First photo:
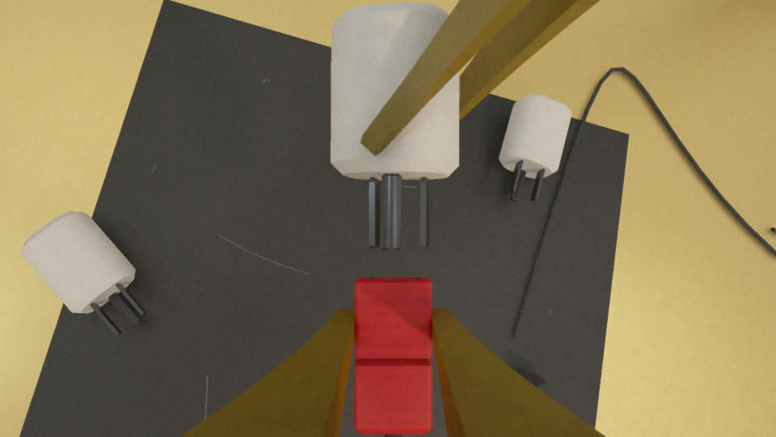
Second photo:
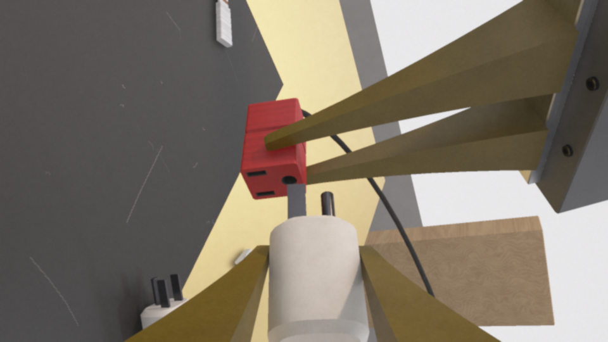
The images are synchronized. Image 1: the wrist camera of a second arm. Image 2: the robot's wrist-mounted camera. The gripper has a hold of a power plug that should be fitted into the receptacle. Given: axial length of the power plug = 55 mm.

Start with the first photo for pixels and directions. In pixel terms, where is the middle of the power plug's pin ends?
(395, 248)
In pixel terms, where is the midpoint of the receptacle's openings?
(393, 279)
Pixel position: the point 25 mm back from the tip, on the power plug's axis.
(396, 145)
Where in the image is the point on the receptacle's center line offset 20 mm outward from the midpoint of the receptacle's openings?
(393, 204)
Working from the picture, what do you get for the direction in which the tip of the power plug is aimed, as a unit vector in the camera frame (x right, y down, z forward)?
[0.00, 1.00, -0.01]
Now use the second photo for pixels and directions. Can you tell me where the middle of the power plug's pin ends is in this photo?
(310, 194)
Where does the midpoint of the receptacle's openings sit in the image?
(274, 182)
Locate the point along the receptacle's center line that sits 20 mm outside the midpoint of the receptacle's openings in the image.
(271, 227)
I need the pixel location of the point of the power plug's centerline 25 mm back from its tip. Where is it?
(314, 255)
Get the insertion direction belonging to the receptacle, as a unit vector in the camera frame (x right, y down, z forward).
[0.00, -0.77, 0.64]
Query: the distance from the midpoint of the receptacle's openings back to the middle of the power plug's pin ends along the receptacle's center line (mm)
8.3
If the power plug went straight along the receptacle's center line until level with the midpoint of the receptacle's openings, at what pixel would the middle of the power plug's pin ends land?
(310, 177)
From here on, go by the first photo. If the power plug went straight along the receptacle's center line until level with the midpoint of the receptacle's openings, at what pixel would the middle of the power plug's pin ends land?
(395, 283)
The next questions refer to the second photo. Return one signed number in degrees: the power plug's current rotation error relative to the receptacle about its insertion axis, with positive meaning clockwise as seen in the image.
10
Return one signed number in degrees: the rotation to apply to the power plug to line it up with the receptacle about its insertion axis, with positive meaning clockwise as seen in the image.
-10
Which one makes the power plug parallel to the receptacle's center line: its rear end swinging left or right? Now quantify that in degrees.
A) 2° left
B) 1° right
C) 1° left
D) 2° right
A
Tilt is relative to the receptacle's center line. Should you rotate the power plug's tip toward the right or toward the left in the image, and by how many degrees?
Toward the right, 2°
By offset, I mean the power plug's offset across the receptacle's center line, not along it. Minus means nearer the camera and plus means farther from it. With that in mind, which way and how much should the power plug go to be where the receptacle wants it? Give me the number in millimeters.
+3.9 mm
